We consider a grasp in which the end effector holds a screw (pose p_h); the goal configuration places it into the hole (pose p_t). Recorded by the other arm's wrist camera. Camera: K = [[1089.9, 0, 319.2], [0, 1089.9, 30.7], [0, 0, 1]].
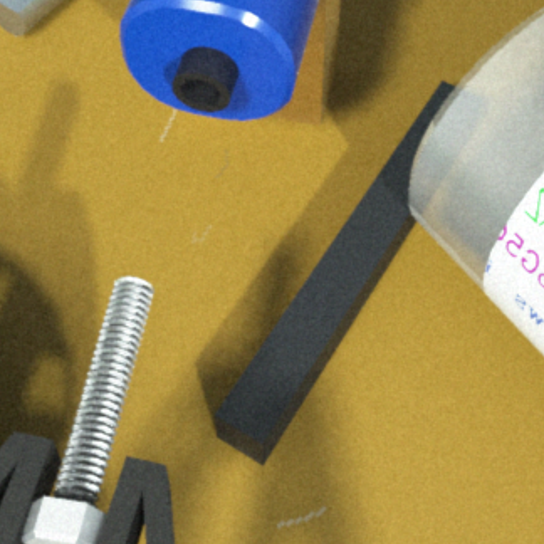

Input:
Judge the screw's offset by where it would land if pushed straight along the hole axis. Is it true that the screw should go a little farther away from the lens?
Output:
Yes
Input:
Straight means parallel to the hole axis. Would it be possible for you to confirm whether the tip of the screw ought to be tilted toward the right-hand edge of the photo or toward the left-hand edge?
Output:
It ought to be tilted toward the right-hand edge.
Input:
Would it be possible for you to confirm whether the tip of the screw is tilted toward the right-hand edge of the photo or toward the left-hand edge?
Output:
It is tilted toward the left-hand edge.
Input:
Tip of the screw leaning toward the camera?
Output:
Yes
